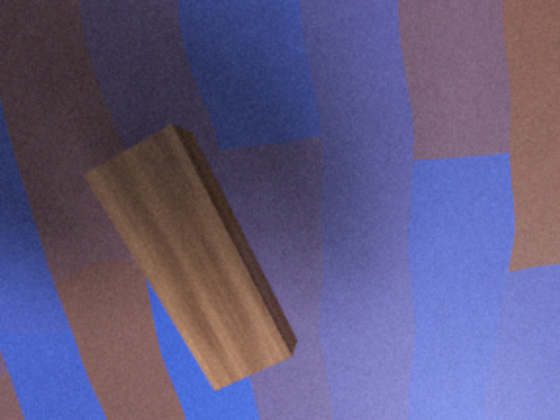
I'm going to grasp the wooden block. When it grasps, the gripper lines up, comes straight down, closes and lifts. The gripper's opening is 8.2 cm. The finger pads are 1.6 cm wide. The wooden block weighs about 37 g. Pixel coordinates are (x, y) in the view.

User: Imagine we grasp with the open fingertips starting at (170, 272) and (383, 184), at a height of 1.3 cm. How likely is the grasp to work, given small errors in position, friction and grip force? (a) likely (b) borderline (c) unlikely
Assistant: c
